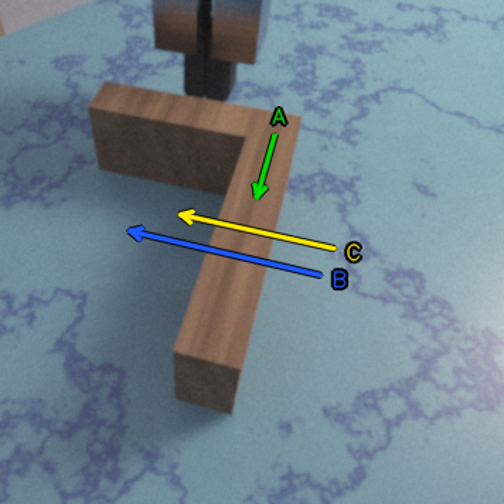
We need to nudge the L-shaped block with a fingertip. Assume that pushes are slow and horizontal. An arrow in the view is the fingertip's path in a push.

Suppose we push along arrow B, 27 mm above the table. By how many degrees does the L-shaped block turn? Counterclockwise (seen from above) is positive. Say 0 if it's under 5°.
-47

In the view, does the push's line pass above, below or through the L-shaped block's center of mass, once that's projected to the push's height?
Below it

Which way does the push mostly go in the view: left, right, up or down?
left
